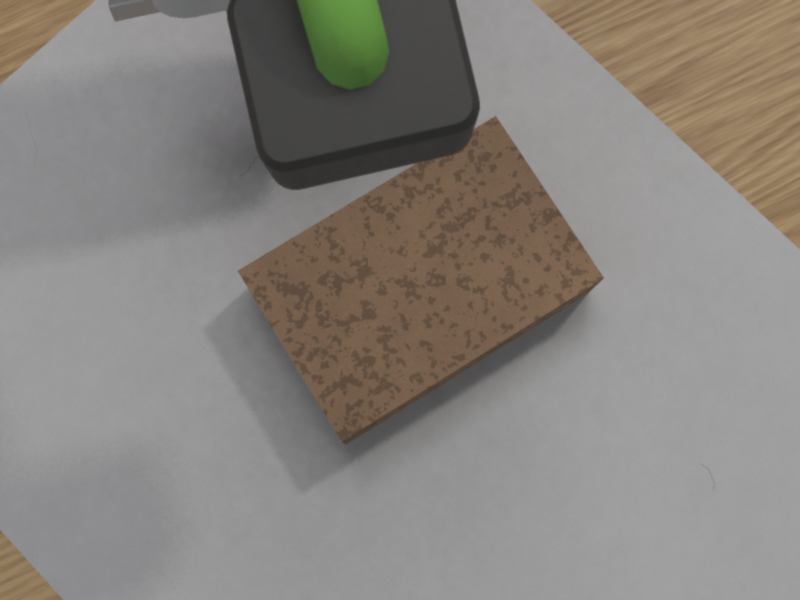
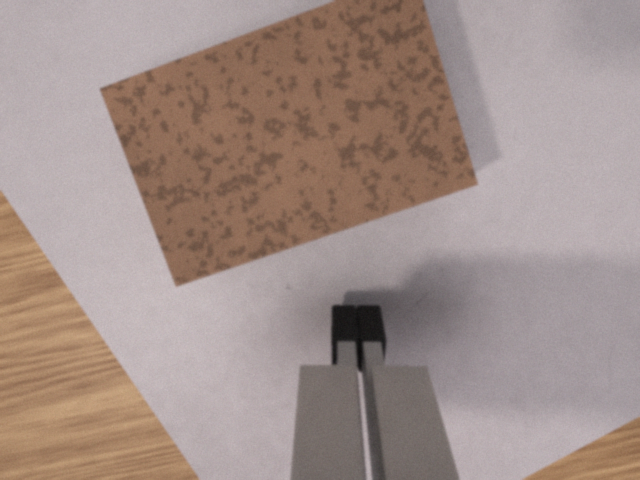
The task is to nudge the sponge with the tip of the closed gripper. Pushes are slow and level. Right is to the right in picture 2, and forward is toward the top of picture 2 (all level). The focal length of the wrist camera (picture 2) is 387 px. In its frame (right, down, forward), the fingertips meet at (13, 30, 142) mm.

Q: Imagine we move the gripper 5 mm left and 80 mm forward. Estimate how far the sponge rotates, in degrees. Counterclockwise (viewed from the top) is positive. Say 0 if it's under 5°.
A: 36
